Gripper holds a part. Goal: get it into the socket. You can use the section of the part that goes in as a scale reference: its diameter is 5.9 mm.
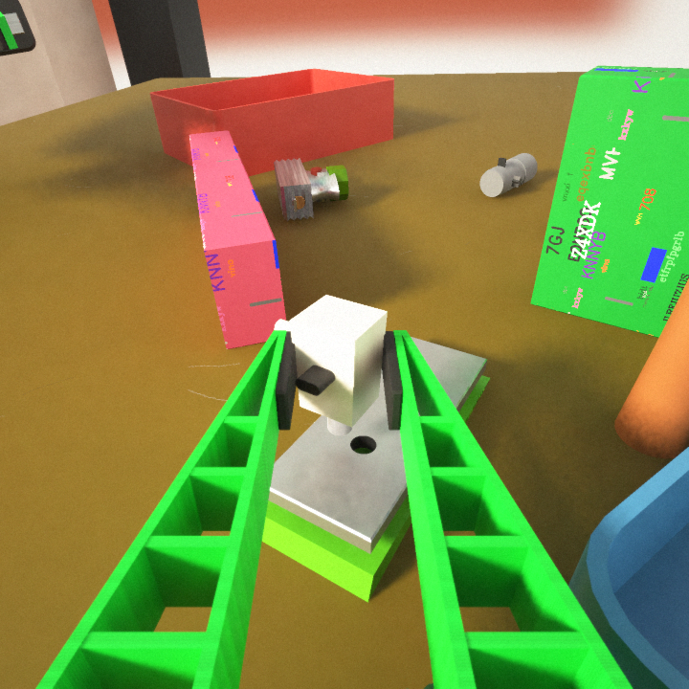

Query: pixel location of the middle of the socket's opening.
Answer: [363, 444]

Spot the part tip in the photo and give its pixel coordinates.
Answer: [340, 427]

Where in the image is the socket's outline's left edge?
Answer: [350, 444]

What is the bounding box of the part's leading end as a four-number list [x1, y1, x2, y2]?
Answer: [327, 419, 352, 436]

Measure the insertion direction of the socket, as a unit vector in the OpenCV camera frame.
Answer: [0.00, 0.85, 0.53]

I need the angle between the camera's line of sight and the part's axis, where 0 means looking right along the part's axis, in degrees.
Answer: 48.2

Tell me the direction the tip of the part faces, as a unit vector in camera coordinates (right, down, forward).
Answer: [0.00, 0.85, 0.53]

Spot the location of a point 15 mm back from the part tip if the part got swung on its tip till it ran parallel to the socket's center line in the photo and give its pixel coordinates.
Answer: [339, 375]

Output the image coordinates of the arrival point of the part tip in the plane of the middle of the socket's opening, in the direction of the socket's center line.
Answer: [340, 445]

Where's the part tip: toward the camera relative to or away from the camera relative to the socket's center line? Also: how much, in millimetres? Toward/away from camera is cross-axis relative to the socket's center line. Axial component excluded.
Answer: 1 mm toward

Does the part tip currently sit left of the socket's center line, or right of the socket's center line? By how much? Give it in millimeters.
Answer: 6 mm left
